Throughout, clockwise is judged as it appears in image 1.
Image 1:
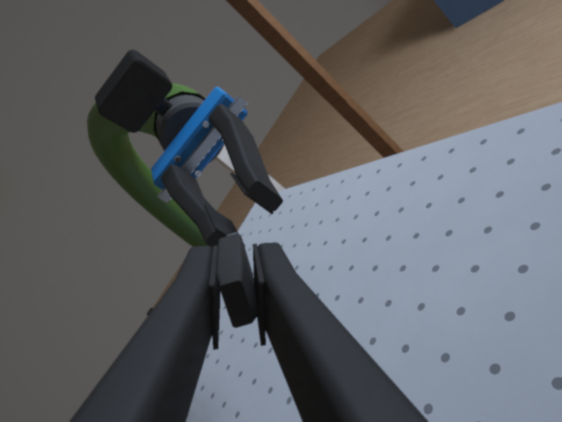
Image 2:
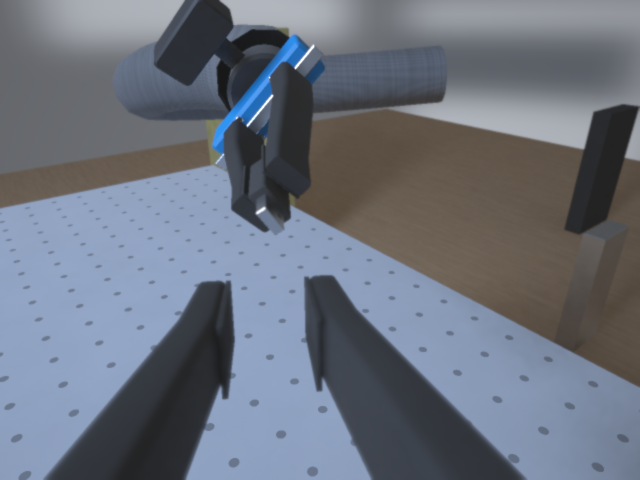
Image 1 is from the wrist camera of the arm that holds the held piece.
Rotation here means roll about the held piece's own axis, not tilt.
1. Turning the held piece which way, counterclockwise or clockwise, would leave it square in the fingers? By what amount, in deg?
14° clockwise
